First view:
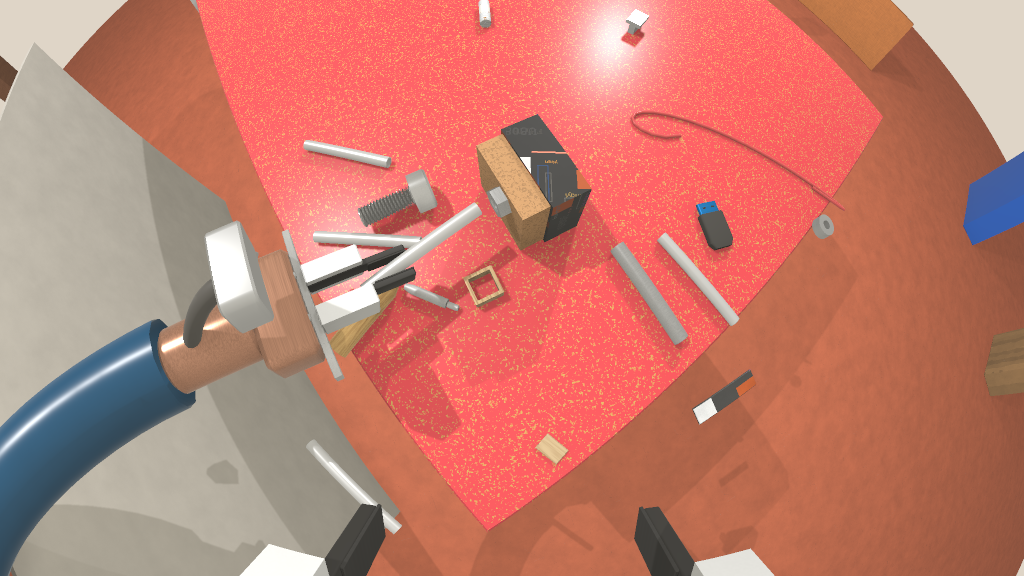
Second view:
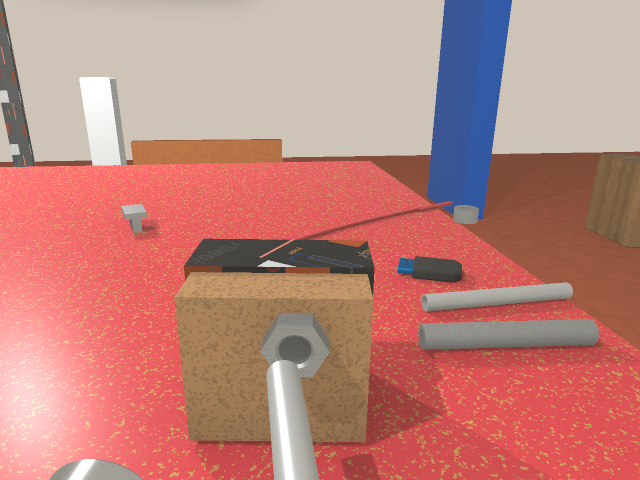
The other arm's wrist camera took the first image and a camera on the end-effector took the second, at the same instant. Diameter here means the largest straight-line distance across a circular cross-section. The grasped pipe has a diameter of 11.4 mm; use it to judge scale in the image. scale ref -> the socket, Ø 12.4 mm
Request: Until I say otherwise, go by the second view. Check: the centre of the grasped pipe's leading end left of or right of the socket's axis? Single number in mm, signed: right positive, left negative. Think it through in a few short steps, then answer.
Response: Leading end at [282, 374], socket at [294, 352]
Gap along the axis ≈ 12.3 mm
Pushed straight in, it lands at [285, 354]
Its miss has a component of 9.2 px left
Scale that way ≈ 2.68 px/mm
Offset = 9.2 / 2.68 = 3.4 mm
Answer: -3.4
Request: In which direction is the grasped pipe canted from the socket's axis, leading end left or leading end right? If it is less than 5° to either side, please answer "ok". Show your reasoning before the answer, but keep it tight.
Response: Leading end at [282, 374]
30 mm back along its center line: [290, 436]
If it were straight, that would be at [274, 437]
The difference has a component of 16.0 px right
At about 3.47 px/mm, that's 16.0 / 3.47 = 4.6 mm
Its back end leans asin(4.6 / 30) = 9° that way, so its leading end points left
Answer: Left
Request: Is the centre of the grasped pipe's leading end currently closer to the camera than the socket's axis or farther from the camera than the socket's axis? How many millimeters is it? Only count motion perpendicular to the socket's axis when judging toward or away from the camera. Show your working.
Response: The second view: leading end at [282, 374], socket at [294, 352]
The first view: leading end at [477, 208], socket at [493, 204]
Let g be the gap along the axis, d the offset away from the second view's camera, and s the offset to the right in the second view
s ≈ -3.4 mm
In the second view it looks 7.8 mm out along the axis: 0.55 g + 0.84 d + 0.01 s = 7.8
In the first view it looks 12.5 mm out along the axis: 0.98 g + 0.17 d - 0.05 s = 12.5
Solving: g = 12.4 mm, d = 1.2 mm
Answer: Farther, 1.2 mm
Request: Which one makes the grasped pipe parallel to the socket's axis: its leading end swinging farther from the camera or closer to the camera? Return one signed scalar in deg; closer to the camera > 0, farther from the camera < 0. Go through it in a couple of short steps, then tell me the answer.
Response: If it were straight, the grasped pipe would be seen about 36° from end-on
It's seen about 35° from end-on
Its back end leans 36 - 35 = 1° closer to the camera, so its leading end points farther from the camera
Answer: 1
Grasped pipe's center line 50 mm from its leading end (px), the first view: [425, 245]
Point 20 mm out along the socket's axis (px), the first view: [471, 215]
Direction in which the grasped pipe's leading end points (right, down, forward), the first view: [0.79, -0.59, 0.16]
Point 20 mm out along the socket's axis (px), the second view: [291, 386]
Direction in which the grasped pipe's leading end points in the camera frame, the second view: [-0.15, -0.33, 0.93]
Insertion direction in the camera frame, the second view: [0.00, -0.34, 0.94]
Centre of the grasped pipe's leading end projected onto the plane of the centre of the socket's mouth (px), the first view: [491, 201]
